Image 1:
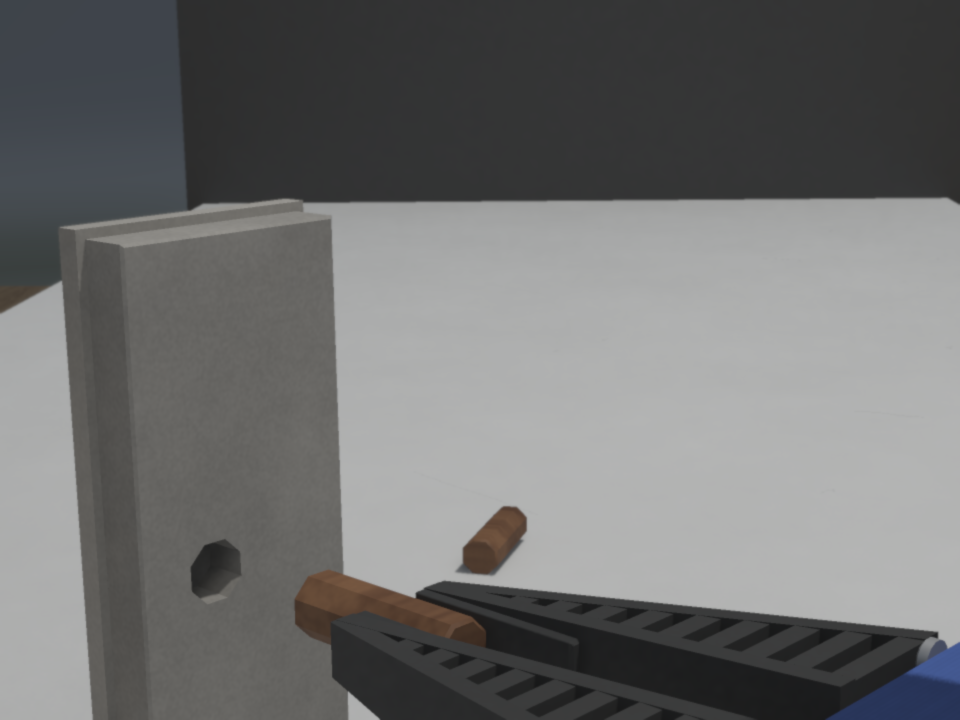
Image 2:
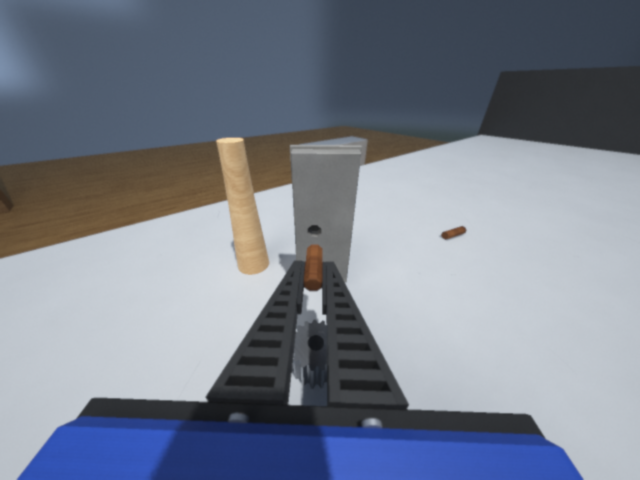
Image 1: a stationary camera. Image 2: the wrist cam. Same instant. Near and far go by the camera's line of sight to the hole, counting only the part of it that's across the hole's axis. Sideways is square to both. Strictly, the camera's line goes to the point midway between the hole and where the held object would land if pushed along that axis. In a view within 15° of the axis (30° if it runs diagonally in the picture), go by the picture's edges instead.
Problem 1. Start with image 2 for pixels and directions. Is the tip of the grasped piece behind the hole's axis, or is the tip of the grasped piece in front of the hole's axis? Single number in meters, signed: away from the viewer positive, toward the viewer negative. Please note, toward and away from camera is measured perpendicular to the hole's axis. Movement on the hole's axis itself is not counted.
0.000
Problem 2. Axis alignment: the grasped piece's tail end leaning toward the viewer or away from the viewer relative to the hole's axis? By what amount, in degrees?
0.0 degrees
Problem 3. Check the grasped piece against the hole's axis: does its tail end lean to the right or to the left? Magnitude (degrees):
0.0 degrees
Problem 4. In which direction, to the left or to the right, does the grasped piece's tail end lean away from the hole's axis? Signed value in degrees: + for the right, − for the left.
0.0
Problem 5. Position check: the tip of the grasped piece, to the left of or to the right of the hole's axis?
right
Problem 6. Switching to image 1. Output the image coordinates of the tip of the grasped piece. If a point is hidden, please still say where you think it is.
(317, 602)
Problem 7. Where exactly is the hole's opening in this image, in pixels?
(216, 571)
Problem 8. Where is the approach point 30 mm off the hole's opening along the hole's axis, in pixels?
(350, 619)
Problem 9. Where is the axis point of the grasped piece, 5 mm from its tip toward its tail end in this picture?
(340, 610)
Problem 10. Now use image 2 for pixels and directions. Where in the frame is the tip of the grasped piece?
(314, 250)
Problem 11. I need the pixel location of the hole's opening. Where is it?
(314, 231)
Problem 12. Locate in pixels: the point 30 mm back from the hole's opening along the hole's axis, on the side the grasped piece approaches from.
(312, 258)
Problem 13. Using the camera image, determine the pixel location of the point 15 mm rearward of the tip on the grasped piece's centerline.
(313, 266)
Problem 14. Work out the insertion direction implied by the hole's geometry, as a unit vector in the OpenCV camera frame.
[0.03, -0.55, 0.83]
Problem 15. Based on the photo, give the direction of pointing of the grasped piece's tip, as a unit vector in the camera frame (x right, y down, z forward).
[0.03, -0.55, 0.83]
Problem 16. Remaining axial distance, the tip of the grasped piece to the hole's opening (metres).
0.022 m
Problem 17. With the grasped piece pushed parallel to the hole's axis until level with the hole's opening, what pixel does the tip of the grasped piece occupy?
(315, 230)
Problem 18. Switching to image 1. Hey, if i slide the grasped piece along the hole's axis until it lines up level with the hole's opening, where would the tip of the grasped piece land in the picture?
(220, 568)
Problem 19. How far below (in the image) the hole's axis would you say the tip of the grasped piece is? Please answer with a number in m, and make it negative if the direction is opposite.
-0.001
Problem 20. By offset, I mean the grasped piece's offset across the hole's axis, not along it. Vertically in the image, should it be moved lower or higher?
Lower
